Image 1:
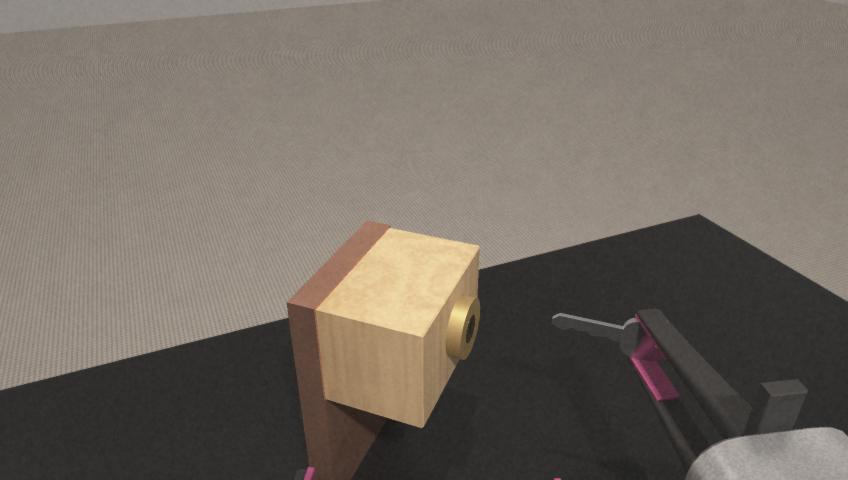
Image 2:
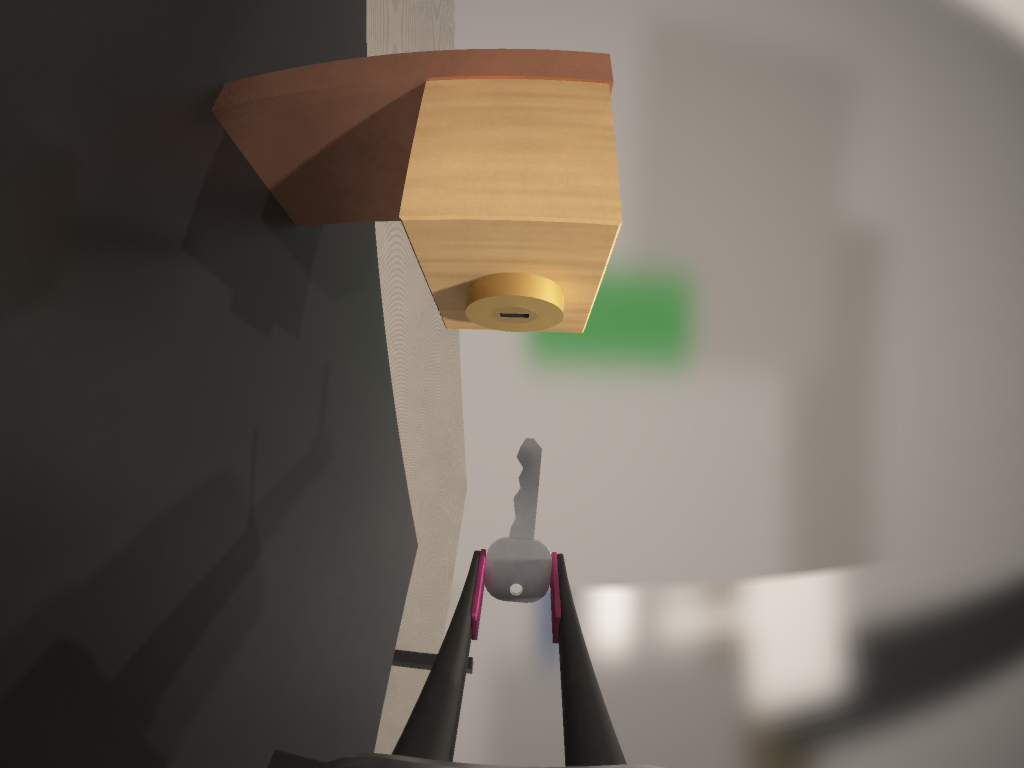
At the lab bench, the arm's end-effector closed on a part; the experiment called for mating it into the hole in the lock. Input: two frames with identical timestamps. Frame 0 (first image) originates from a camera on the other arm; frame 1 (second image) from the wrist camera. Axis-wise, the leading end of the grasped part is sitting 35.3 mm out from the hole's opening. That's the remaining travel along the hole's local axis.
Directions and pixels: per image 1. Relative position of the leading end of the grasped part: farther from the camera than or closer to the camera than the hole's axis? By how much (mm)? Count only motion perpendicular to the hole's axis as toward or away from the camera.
6.5 mm farther
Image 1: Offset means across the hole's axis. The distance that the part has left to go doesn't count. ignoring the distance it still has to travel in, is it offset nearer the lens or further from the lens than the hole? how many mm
further from the lens, 6.5 mm
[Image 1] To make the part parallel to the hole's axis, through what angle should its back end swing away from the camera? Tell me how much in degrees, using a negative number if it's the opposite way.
-6
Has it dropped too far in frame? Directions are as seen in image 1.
No
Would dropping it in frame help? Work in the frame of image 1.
Yes
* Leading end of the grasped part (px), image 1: [552, 319]
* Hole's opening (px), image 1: [470, 328]
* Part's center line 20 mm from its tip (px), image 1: [595, 329]
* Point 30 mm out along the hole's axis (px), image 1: [533, 344]
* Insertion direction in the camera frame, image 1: [-0.93, -0.19, 0.32]
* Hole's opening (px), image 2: [514, 315]
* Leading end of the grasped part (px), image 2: [530, 438]
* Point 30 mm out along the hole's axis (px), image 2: [510, 413]
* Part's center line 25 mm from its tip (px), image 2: [522, 518]
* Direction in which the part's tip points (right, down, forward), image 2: [0.09, -0.98, 0.15]
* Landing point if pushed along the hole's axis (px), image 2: [533, 330]
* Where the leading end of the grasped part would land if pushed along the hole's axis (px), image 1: [479, 303]
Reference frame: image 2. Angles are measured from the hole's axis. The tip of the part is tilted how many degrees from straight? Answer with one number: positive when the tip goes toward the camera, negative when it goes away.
+5°
